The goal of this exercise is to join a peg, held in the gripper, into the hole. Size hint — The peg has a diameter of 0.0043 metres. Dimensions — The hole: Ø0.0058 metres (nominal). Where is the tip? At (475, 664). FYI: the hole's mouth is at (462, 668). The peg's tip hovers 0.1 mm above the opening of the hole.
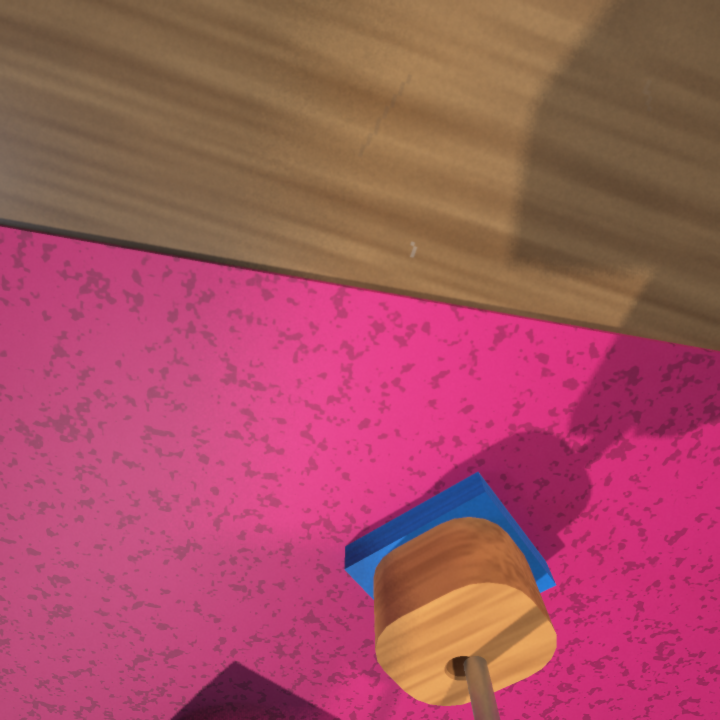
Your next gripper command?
Move the peg 2.5 mm left and 0.9 mm away from the camera. Then guide it straight in.
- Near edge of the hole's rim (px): (460, 657)
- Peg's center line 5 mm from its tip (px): (480, 690)
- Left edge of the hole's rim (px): (447, 670)
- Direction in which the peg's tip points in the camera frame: [0.00, -0.39, 0.92]
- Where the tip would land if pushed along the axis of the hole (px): (475, 663)
